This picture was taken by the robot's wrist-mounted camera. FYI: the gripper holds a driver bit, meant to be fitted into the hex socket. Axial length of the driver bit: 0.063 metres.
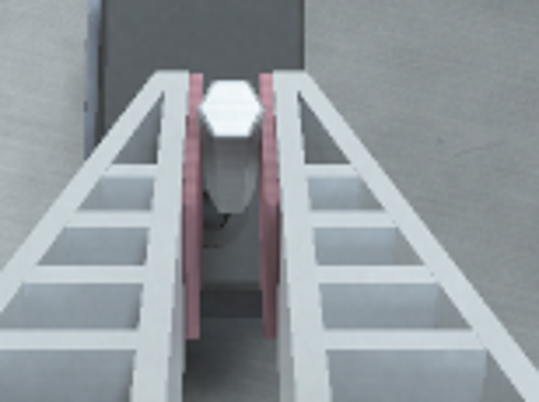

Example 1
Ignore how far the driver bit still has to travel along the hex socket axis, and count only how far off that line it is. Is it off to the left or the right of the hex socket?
right
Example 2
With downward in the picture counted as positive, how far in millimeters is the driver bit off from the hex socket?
-1 mm
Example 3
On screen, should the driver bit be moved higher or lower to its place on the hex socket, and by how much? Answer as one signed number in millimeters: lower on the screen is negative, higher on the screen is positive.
-1 mm
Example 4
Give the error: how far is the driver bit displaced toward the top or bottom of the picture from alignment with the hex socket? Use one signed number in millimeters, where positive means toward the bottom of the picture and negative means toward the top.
-1 mm
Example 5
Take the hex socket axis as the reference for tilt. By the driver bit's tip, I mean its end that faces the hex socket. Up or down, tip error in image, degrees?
Down 2°
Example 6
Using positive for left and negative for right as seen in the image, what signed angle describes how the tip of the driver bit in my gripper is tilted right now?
-6°
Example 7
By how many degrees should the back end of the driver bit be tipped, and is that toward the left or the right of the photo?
6°, toward the right.
